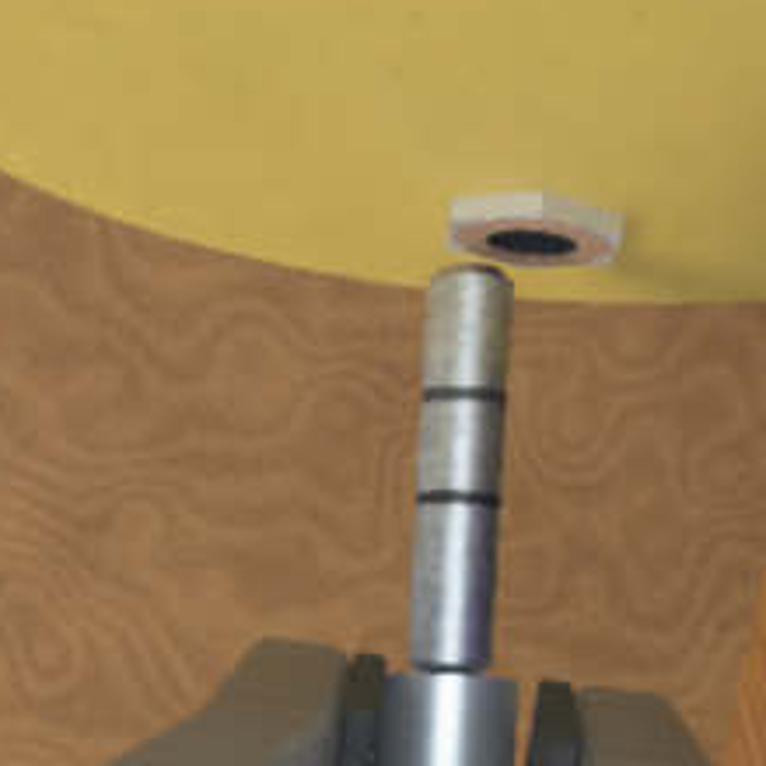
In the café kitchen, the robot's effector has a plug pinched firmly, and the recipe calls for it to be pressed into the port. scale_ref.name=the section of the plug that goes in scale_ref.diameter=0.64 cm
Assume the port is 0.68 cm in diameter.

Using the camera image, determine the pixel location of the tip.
(471, 269)

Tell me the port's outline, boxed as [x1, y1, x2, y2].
[485, 229, 577, 256]

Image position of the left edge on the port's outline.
(485, 238)

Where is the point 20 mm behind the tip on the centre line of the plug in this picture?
(456, 542)

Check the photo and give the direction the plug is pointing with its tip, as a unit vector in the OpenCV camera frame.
[0.05, -0.99, -0.09]

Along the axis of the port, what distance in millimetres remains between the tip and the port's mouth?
1.8 mm

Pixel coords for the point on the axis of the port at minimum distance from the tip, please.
(528, 268)

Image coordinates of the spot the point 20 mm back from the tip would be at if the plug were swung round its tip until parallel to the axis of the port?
(442, 540)

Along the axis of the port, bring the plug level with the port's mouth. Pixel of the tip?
(474, 244)

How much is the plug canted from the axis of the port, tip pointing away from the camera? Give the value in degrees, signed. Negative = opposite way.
-3

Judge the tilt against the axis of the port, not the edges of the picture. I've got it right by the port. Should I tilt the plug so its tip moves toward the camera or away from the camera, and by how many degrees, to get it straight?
Tip away from the camera, 3°

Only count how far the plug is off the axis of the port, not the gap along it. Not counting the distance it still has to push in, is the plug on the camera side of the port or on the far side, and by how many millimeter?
On the far side, 1.7 mm.

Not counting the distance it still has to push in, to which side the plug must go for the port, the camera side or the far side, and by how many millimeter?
To the camera side, 1.7 mm.

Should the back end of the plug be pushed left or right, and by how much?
Left, 3°

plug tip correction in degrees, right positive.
3

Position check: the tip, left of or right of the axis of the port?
left

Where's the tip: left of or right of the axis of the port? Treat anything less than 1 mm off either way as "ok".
left

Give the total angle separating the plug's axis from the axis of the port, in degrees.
4
